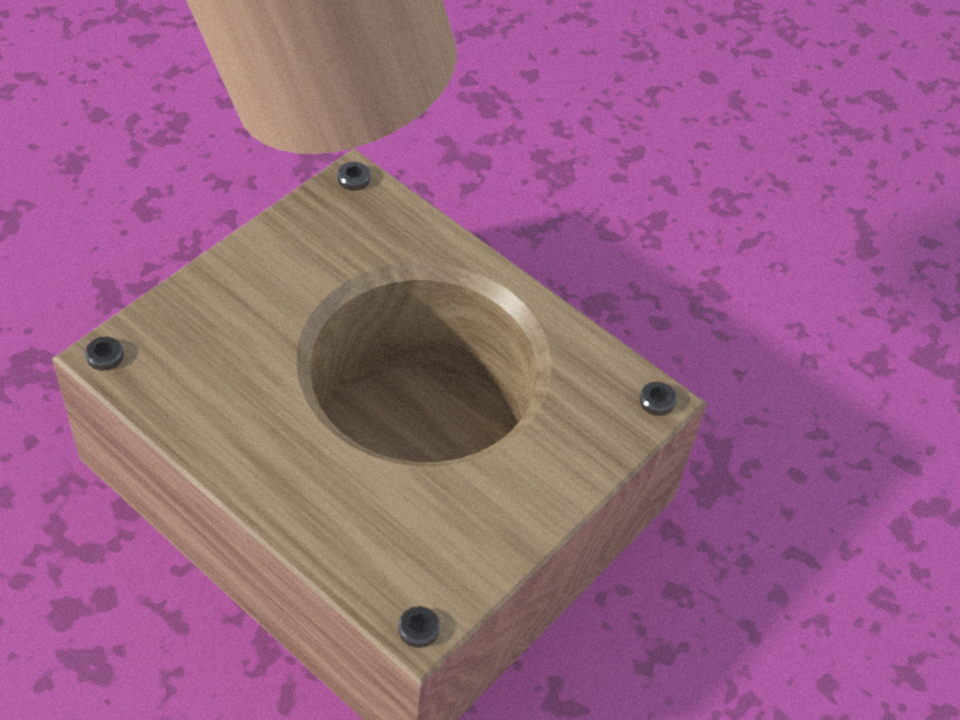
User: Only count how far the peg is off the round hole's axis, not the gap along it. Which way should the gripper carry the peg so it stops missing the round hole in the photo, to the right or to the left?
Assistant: It should carry it to the right.

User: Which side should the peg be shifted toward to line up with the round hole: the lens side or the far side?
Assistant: the lens side

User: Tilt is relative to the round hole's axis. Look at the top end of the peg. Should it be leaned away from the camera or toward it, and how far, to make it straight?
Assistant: Toward the camera, 4 degrees

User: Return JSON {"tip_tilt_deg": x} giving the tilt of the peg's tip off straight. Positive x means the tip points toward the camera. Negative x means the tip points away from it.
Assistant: {"tip_tilt_deg": 4}

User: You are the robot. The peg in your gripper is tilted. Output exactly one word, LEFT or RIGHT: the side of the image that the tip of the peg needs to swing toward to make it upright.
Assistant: LEFT

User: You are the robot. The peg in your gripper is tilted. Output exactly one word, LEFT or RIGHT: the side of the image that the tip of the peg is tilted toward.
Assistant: RIGHT
